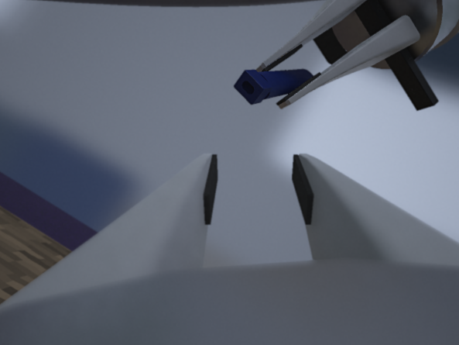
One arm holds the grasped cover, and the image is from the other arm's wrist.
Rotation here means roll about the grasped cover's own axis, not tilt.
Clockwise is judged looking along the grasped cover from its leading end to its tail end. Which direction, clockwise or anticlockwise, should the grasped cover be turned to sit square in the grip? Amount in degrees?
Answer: 15.4 deg clockwise

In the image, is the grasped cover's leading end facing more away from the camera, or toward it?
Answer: Toward
